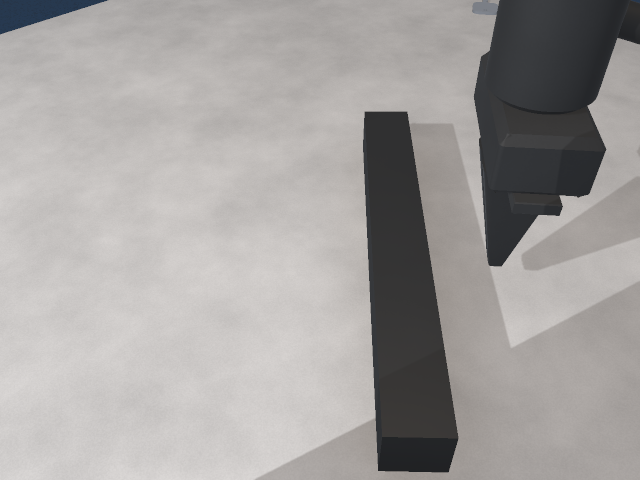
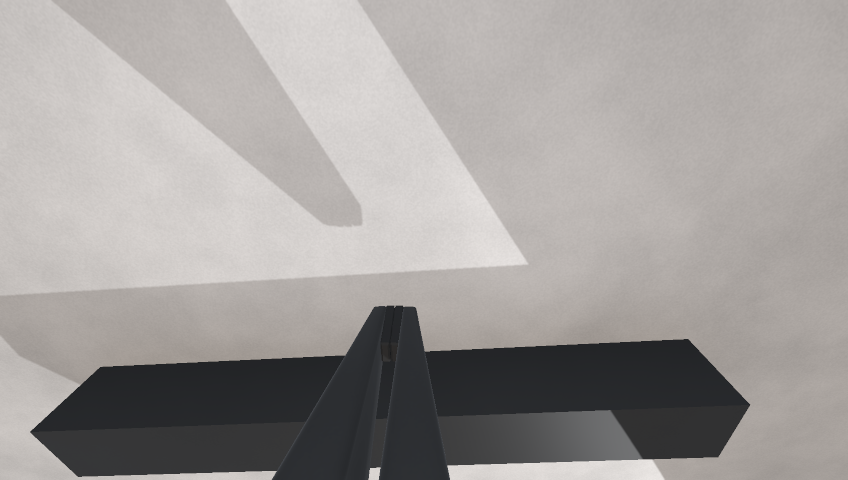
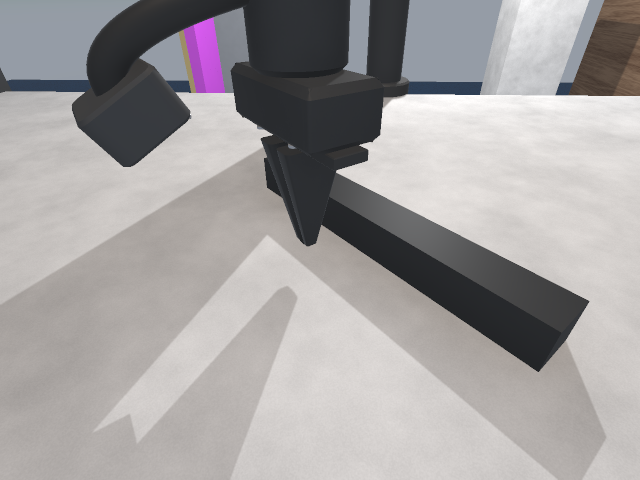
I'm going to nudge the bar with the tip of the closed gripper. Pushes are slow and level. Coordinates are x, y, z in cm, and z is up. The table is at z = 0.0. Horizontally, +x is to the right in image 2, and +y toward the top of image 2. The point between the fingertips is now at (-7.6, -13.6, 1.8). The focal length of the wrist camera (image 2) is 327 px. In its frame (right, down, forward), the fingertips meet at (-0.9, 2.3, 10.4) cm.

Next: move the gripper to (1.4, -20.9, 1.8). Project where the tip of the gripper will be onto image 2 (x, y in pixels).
(615, 448)

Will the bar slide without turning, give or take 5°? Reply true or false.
false
